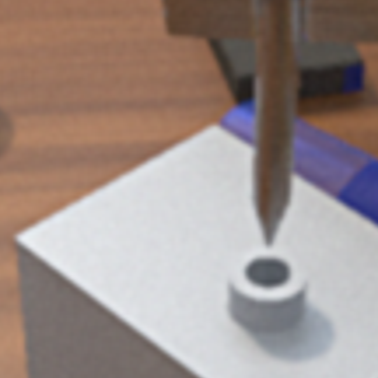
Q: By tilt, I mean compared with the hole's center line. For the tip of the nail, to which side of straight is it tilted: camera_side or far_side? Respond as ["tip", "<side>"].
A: ["tip", "camera_side"]

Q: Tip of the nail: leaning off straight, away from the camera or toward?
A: Toward

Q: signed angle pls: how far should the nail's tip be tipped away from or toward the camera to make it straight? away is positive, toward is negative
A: +3°

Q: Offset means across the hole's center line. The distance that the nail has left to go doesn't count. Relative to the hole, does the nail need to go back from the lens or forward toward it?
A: Back from the lens, 3.1 mm.
